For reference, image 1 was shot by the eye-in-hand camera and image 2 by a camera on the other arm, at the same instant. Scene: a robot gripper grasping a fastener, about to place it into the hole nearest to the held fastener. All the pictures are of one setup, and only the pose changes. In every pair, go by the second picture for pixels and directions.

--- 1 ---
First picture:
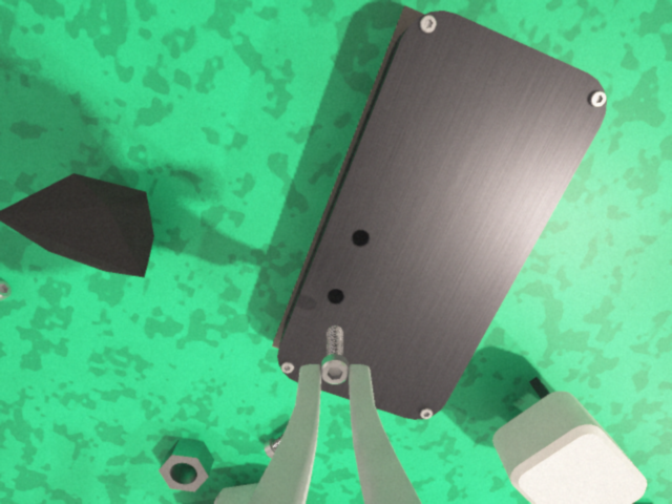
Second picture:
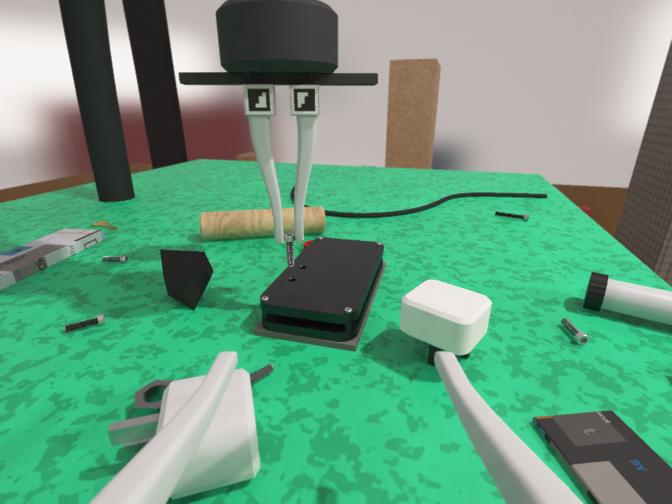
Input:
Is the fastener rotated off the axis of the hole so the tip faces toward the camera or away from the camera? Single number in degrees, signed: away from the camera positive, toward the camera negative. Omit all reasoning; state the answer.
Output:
0
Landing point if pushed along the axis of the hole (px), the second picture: (291, 283)

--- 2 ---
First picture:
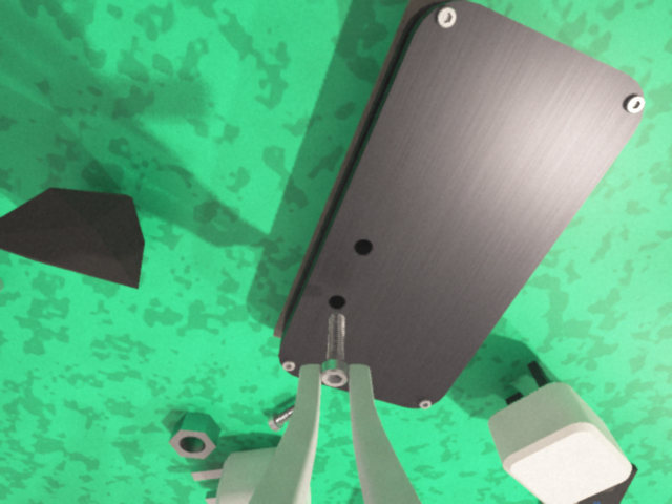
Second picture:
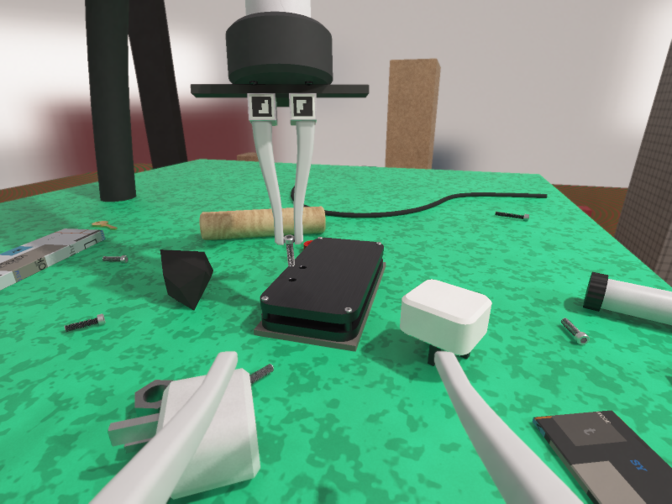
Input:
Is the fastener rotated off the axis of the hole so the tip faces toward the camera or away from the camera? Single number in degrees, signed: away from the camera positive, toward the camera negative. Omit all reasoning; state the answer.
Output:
8
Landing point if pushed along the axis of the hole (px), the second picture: (292, 278)

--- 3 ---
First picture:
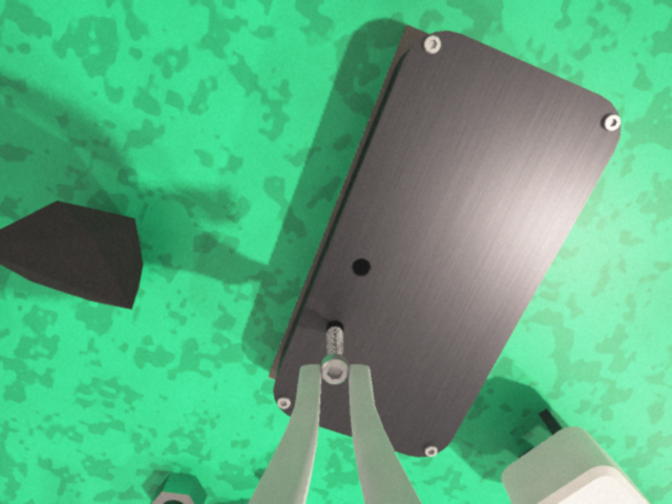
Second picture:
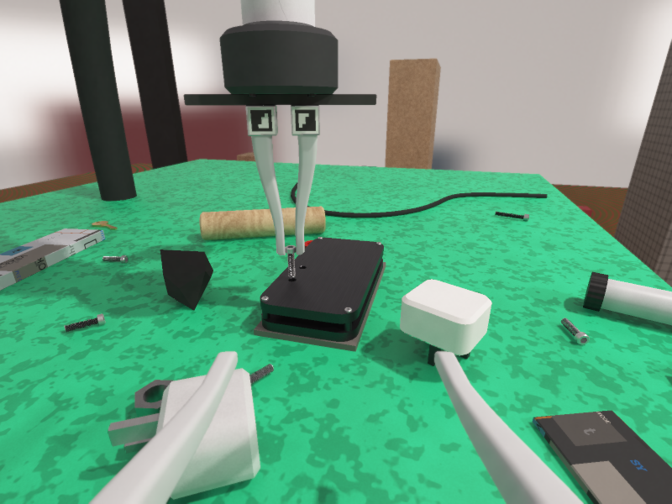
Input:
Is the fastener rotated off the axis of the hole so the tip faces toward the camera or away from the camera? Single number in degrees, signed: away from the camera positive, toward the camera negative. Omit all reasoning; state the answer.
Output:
0
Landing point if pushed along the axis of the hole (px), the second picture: (292, 279)
